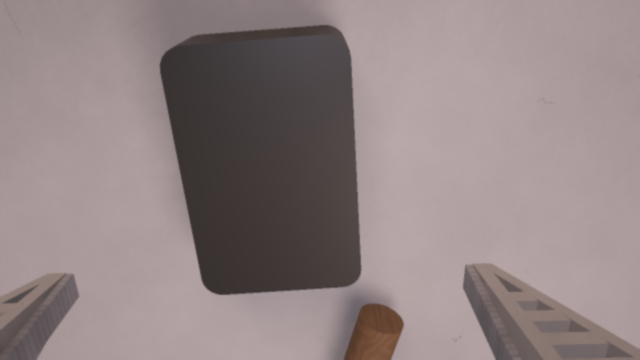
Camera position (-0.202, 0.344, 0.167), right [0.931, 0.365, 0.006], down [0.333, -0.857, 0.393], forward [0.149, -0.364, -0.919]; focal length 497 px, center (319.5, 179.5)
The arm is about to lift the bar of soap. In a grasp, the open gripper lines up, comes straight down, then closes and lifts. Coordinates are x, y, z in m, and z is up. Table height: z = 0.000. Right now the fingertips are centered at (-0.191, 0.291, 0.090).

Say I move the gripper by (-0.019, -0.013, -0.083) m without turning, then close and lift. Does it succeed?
No
